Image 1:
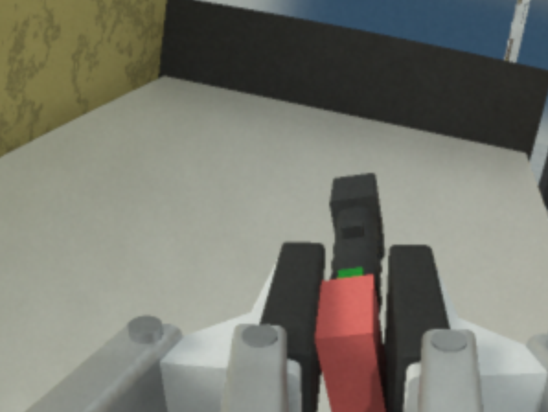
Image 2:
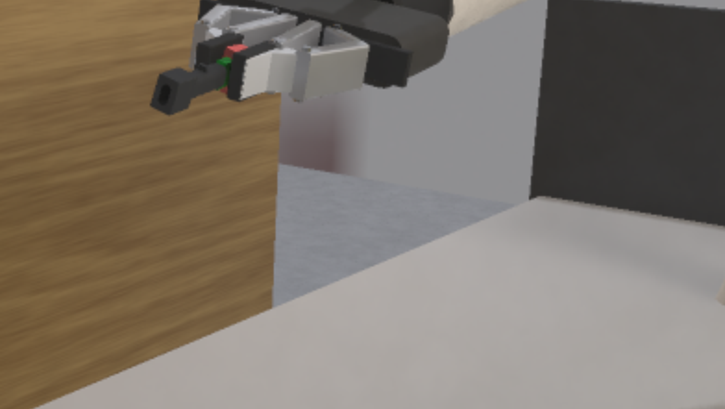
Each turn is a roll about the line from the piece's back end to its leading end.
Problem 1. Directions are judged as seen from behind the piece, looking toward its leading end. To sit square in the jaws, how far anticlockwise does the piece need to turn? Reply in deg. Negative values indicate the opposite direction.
-10
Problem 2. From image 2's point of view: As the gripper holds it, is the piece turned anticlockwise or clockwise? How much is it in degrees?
Clockwise, 10°
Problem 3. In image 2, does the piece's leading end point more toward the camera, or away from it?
Toward
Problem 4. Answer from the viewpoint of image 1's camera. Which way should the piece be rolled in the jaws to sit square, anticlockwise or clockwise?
Clockwise
